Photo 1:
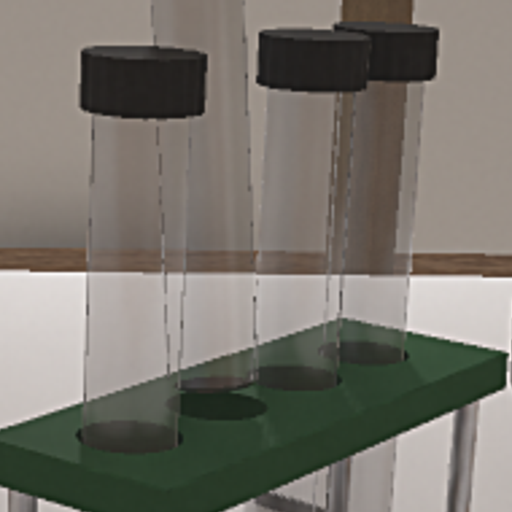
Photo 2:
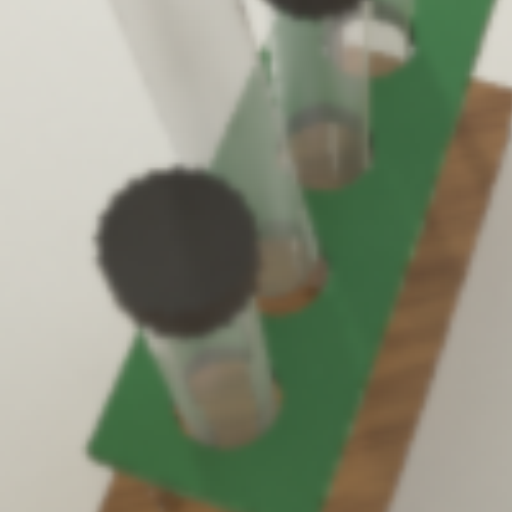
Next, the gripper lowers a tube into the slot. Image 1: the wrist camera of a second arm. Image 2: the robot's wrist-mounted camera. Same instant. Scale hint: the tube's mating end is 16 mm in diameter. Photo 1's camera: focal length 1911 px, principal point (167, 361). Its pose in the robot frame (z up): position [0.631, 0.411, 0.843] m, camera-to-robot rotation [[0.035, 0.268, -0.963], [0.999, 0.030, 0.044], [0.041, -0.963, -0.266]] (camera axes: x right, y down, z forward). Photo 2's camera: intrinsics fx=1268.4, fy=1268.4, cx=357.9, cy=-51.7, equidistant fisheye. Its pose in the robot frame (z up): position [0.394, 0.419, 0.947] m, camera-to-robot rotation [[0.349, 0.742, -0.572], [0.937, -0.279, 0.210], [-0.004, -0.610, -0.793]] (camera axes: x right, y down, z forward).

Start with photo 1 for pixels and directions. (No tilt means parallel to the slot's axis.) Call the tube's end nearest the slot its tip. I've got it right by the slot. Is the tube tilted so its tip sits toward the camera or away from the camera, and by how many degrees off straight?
Tip toward the camera, 4°
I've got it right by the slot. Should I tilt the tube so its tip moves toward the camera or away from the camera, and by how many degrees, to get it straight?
Tip away from the camera, 4°
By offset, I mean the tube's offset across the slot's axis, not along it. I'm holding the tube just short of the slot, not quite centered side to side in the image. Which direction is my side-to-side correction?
Rightward.
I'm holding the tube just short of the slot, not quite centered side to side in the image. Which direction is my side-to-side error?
Leftward.
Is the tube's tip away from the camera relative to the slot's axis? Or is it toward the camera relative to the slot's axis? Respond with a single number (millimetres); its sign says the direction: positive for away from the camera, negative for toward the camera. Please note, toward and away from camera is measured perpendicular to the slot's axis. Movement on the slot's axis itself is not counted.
0.2
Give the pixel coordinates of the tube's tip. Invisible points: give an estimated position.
(213, 384)
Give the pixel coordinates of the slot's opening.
(216, 405)
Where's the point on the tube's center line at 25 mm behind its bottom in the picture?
(207, 243)
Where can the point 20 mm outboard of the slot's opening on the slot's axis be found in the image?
(222, 295)
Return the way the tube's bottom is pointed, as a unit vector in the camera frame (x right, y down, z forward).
[0.04, 0.98, 0.19]
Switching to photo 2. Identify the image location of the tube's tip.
(271, 257)
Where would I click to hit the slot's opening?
(277, 266)
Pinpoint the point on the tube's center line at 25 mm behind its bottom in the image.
(244, 185)
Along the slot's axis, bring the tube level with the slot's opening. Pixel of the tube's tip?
(272, 266)
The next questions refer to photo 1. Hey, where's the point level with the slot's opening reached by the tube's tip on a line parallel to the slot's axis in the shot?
(212, 404)
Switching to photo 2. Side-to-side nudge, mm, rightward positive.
0.8 mm
